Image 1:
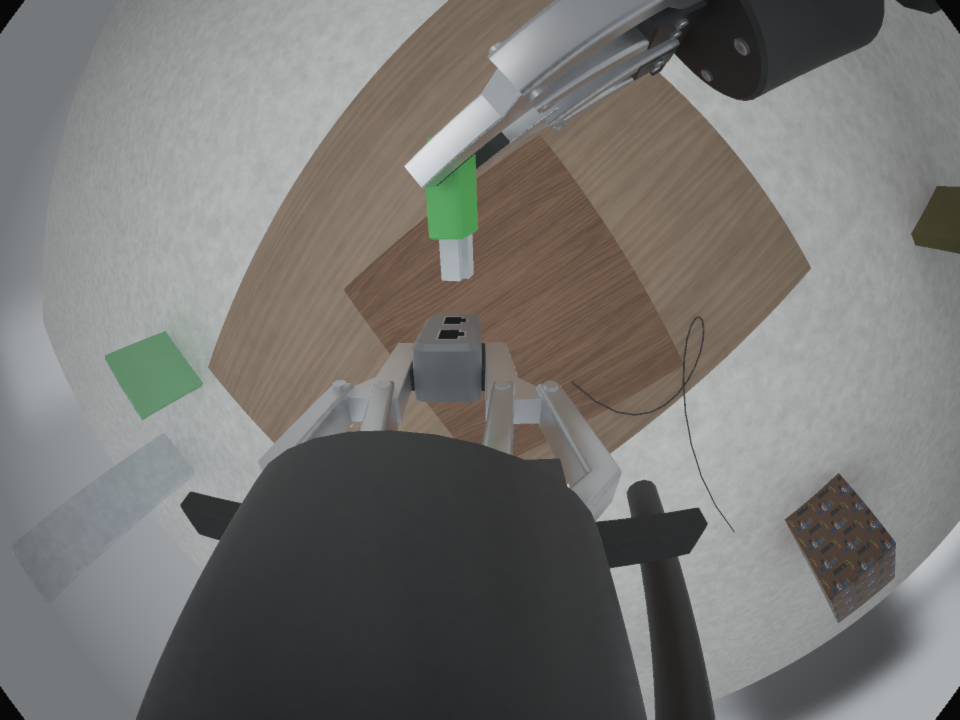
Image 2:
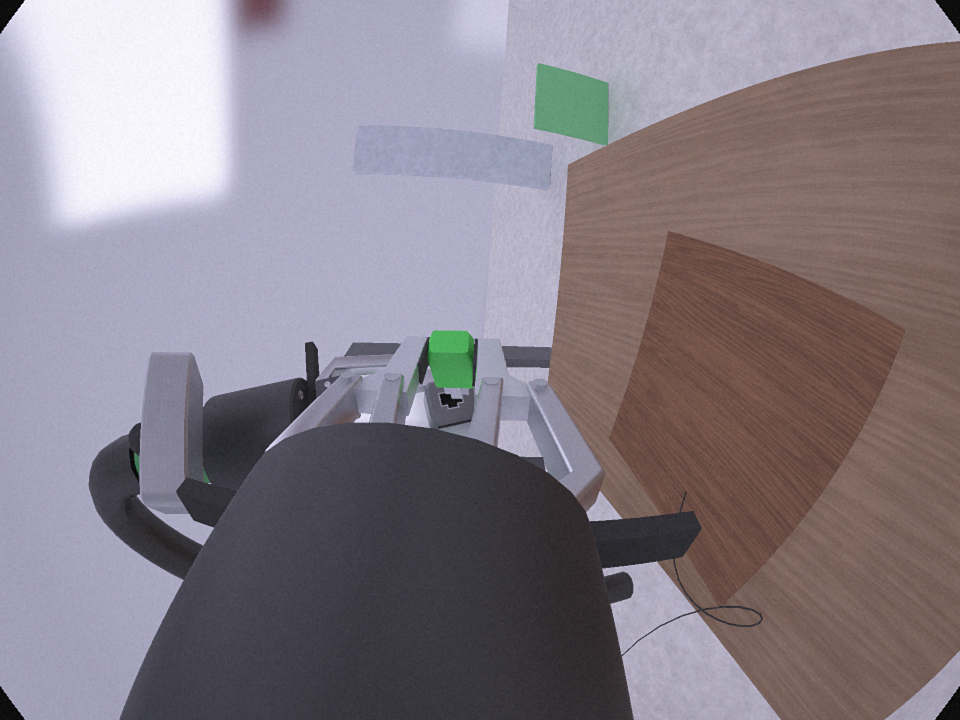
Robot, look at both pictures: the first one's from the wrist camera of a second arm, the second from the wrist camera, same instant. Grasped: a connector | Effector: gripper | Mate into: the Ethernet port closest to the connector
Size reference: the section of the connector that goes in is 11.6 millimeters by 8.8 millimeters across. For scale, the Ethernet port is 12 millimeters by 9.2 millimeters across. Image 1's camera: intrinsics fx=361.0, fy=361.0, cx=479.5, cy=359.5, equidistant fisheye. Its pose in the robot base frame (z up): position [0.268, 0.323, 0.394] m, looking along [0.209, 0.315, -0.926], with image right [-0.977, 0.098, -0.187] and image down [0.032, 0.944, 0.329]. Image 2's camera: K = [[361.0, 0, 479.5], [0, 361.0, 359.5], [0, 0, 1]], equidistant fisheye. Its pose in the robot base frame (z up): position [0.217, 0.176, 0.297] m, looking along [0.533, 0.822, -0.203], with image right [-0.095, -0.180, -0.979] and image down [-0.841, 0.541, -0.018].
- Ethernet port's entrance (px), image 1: (448, 334)
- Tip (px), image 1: (456, 276)
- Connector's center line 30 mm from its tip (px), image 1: (452, 191)
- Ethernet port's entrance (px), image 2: (451, 397)
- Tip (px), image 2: (457, 388)
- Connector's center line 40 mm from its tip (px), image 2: (451, 351)
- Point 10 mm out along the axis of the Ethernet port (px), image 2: (452, 391)
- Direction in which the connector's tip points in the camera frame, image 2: [0.01, 0.44, 0.90]
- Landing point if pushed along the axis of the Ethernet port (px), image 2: (453, 403)
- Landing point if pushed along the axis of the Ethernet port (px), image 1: (457, 333)

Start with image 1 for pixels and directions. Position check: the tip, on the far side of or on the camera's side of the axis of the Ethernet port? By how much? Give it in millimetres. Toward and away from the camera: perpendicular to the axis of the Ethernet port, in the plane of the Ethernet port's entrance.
Far side, 0.2 mm

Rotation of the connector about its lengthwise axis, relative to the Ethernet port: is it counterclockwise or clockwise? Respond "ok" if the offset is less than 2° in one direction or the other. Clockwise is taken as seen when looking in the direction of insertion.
Clockwise

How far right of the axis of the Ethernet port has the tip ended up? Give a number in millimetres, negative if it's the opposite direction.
3.2

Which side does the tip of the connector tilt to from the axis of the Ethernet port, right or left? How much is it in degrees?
Right, 2°

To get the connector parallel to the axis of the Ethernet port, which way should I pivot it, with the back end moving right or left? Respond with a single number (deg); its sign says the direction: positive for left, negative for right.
-2

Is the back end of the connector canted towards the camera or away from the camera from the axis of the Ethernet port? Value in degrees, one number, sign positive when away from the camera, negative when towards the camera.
-10

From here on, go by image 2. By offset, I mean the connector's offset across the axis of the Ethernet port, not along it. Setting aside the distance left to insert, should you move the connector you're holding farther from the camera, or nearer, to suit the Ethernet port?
Farther

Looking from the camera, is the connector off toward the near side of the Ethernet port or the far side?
Near side
